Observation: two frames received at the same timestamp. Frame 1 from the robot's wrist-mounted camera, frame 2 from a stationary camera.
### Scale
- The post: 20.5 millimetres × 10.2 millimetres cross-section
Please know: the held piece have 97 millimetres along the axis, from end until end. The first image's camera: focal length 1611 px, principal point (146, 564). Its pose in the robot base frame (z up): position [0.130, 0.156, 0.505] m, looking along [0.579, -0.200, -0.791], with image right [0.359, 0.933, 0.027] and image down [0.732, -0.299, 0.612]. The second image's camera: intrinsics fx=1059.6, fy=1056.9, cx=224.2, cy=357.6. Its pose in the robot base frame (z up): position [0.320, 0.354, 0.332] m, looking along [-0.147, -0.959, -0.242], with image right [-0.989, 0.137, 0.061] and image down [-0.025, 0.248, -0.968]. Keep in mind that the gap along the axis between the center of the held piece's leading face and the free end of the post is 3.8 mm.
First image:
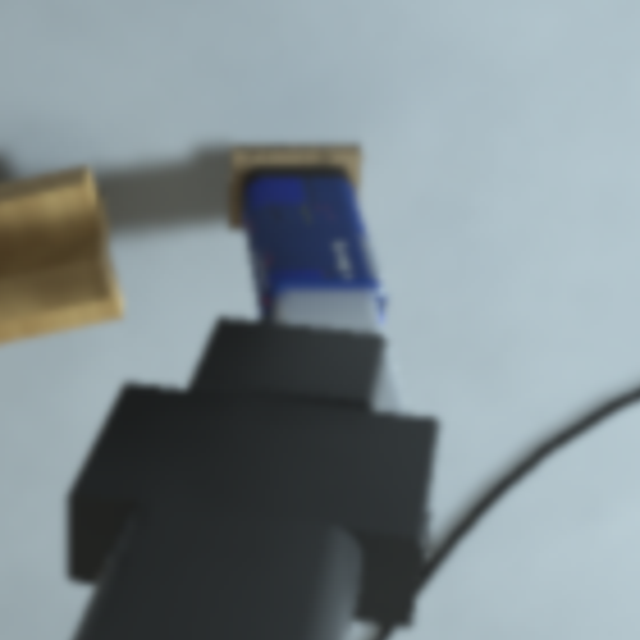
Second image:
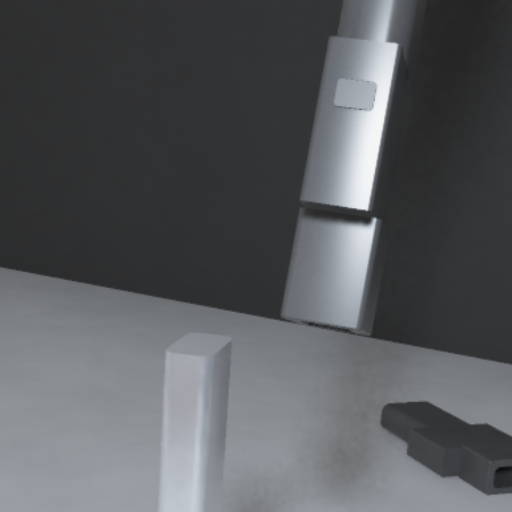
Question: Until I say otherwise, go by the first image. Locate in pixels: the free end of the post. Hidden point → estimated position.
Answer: (363, 486)
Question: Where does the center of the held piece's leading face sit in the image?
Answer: (297, 372)
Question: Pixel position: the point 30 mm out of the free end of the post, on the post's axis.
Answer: (388, 596)
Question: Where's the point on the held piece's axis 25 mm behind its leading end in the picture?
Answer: (273, 449)
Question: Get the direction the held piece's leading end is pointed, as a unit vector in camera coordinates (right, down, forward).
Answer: [0.22, -0.54, 0.81]
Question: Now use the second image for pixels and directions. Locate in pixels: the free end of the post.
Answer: (200, 344)
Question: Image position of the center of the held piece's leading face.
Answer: (327, 326)
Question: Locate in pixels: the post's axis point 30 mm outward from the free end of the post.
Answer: (208, 200)
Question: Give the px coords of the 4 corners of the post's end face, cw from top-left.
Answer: (162, 351), (189, 331), (234, 336), (211, 357)
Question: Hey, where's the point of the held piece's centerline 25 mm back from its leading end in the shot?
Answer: (348, 212)
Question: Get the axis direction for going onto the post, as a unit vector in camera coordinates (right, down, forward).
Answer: [-0.06, 0.97, 0.24]
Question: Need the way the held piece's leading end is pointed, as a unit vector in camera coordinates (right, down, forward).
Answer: [-0.18, 0.98, 0.02]
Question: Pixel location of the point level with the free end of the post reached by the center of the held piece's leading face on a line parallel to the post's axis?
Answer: (326, 344)
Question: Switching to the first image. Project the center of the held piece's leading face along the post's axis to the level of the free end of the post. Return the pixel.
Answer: (295, 360)
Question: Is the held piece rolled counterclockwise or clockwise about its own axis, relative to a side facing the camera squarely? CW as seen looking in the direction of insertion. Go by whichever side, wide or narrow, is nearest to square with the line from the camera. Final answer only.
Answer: counterclockwise
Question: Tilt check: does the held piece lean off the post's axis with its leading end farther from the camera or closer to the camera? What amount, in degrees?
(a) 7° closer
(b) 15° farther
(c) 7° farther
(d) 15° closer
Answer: c
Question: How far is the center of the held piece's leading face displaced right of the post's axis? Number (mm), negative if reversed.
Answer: -6.6
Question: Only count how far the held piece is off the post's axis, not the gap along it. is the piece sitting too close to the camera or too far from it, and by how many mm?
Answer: too close to the camera, 27.3 mm
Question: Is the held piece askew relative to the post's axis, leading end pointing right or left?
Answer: right
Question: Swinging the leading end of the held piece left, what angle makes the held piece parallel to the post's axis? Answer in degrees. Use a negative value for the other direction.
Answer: 13
